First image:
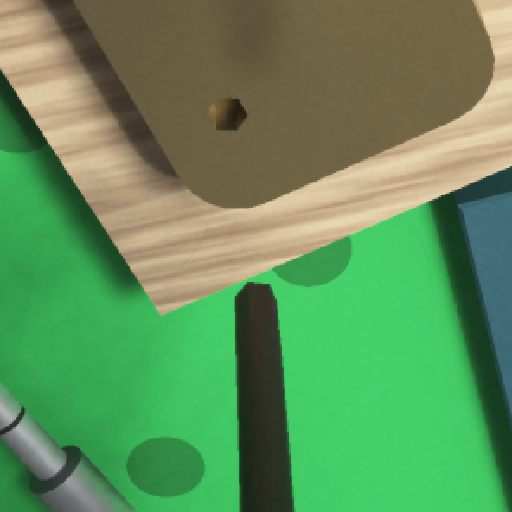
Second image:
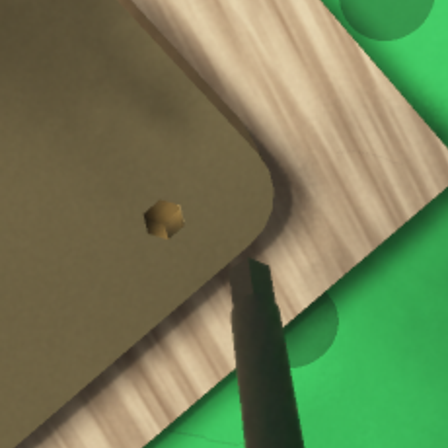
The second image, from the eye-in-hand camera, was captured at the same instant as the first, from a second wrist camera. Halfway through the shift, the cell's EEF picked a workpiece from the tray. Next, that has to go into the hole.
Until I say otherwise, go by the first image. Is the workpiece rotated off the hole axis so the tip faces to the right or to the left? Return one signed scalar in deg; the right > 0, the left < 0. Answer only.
-1
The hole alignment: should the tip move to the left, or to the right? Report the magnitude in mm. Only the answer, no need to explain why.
Left, 3 mm
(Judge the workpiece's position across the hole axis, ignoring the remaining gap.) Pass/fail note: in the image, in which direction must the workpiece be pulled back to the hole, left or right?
Left
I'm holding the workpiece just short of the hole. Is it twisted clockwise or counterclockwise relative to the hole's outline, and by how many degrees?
Clockwise, 5 degrees.
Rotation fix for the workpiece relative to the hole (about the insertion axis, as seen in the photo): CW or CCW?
CCW
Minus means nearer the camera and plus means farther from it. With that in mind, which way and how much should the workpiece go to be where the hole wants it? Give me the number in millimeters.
-7 mm
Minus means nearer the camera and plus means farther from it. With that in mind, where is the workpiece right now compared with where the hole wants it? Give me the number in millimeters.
+7 mm
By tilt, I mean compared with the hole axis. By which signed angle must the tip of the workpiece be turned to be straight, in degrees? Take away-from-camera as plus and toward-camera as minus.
-5°
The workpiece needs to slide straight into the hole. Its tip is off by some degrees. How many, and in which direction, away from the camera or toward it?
5 degrees, away from the camera.
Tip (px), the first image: x=255, y=298
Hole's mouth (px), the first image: x=227, y=114
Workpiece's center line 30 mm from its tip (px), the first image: x=263, y=444
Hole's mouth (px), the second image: x=164, y=219
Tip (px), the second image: x=250, y=278
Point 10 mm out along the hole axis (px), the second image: x=173, y=248
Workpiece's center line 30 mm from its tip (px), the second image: x=268, y=406
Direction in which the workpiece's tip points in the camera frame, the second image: [-0.10, -0.33, 0.94]
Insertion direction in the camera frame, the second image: [-0.19, -0.32, 0.93]
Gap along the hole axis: 33 mm
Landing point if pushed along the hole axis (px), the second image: x=209, y=179
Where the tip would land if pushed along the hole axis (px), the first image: x=253, y=160
